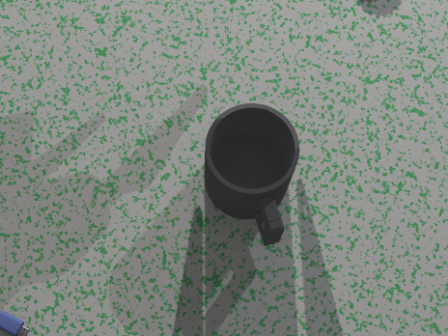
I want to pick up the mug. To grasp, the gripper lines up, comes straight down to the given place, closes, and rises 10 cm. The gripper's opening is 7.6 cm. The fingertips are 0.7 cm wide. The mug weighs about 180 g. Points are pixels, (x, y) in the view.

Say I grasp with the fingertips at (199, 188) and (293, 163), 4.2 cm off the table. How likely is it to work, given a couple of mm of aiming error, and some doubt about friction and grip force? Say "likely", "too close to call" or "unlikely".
too close to call
